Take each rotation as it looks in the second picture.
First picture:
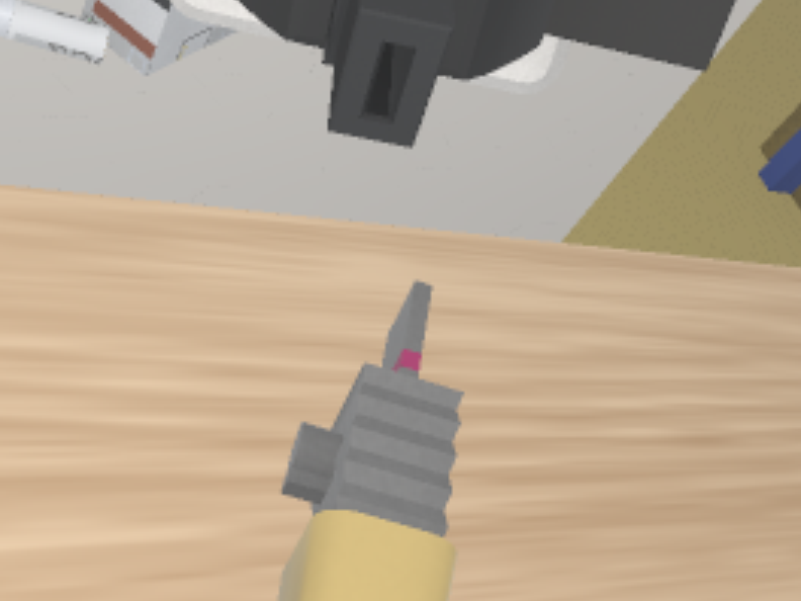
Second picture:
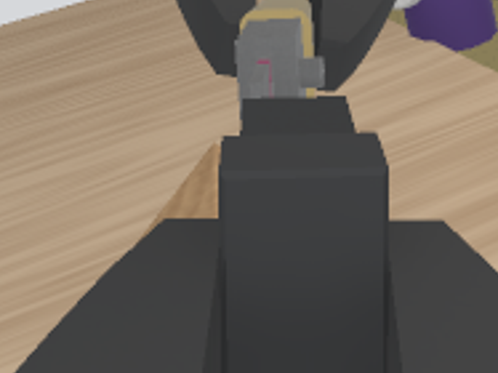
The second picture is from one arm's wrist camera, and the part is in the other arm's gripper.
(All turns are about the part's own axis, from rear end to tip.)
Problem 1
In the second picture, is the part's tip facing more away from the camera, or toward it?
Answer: toward
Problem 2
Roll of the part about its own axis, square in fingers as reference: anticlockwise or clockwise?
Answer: anticlockwise
